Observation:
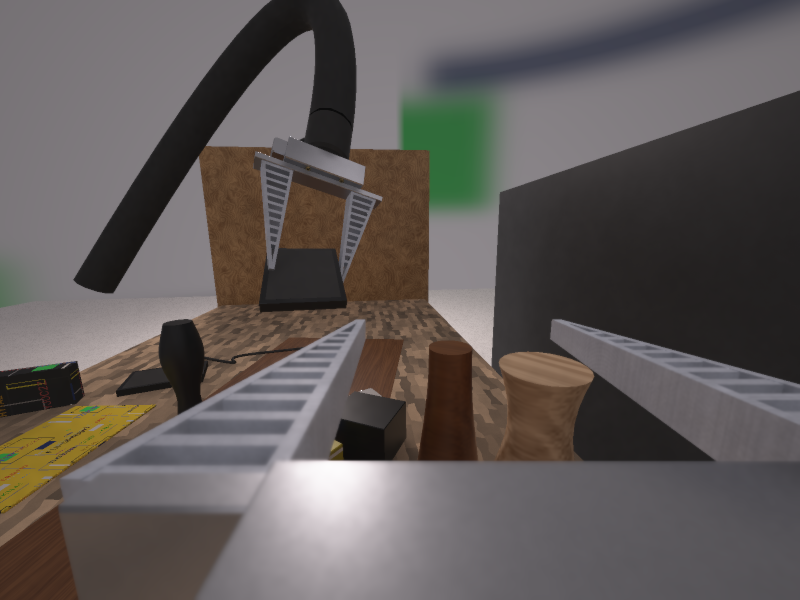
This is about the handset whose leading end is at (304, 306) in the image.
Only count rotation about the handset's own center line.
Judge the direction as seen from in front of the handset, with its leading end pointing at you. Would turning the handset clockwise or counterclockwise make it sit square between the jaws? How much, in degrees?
16° clockwise

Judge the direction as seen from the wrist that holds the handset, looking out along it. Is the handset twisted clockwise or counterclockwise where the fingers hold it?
clockwise

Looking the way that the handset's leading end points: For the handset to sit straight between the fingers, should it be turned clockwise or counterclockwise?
counterclockwise

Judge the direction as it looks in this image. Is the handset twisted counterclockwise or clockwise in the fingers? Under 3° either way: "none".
counterclockwise
